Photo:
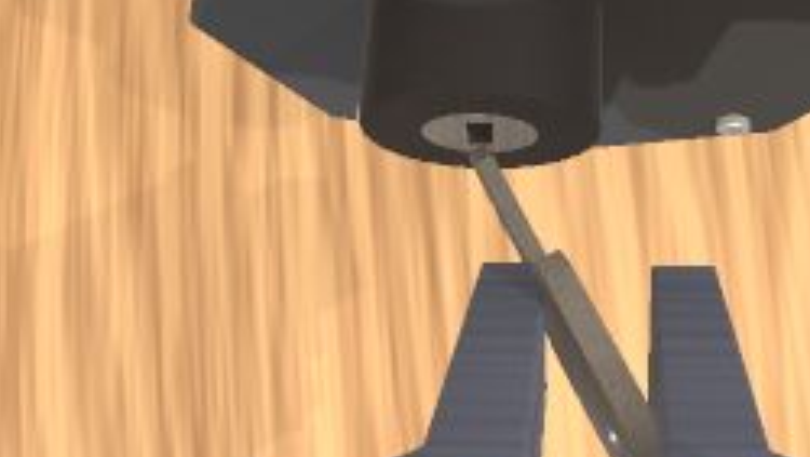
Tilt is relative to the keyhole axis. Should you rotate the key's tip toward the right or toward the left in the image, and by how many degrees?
Toward the right, 26°
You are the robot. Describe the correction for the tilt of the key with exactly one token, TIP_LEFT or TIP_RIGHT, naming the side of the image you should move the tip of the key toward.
TIP_RIGHT
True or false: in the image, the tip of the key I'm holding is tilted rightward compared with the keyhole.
False
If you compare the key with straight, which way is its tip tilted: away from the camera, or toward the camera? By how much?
Away from the camera, 17 degrees
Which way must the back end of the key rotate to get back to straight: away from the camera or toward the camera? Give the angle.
Away from the camera, 17°
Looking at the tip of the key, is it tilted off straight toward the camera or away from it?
Away
